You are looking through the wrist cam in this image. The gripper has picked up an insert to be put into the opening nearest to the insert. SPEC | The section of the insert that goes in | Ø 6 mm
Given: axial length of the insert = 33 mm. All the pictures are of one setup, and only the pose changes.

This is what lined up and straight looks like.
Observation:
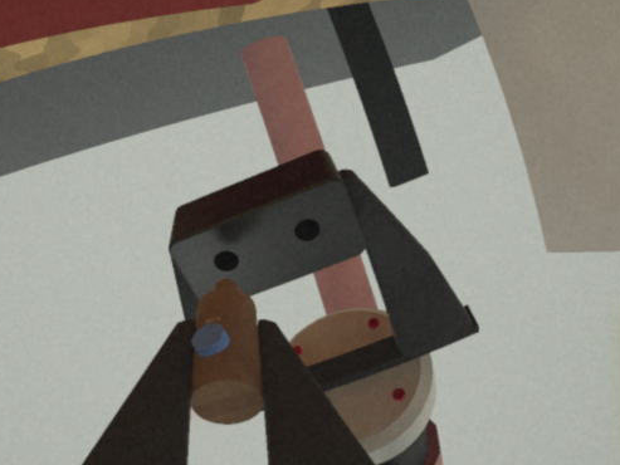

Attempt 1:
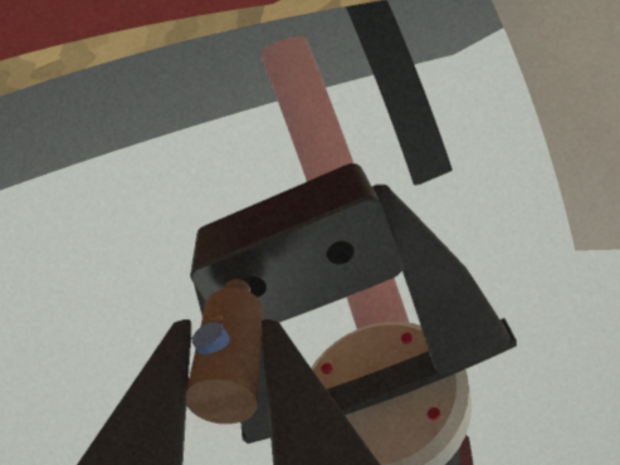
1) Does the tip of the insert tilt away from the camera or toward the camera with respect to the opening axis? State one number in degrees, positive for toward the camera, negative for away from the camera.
0
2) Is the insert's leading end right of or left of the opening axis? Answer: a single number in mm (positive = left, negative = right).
+4
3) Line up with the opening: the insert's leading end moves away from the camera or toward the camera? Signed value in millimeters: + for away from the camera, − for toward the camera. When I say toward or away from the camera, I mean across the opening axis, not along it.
0
